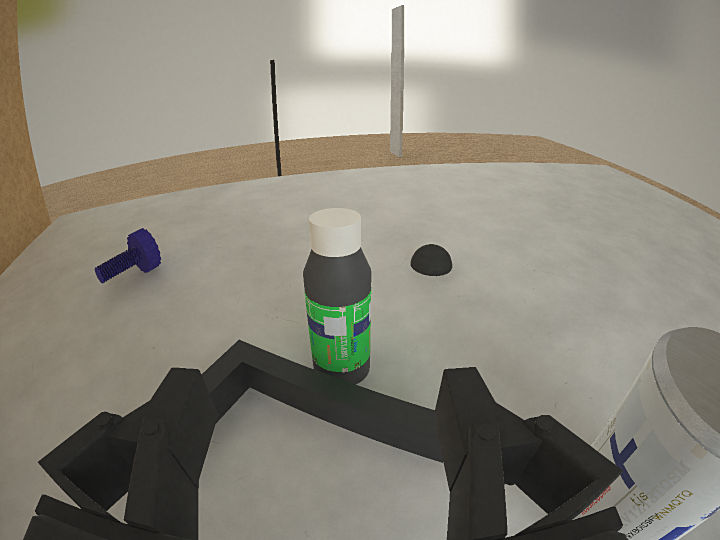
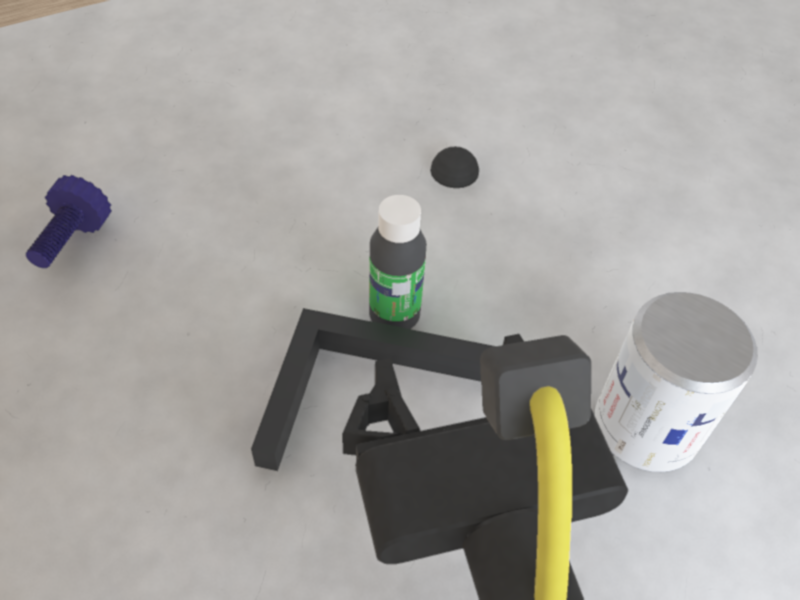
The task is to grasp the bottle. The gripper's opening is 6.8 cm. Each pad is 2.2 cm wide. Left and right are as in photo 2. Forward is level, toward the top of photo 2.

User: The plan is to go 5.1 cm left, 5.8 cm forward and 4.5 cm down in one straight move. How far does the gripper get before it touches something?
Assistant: All the way
